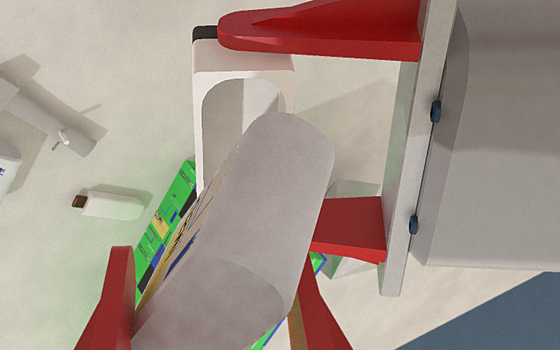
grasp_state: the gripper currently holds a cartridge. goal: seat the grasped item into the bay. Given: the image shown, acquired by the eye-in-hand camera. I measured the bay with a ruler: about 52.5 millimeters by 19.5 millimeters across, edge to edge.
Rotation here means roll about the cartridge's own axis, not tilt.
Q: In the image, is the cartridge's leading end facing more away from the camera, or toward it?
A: away
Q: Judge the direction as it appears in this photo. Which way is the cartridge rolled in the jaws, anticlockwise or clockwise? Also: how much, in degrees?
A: clockwise, 28°
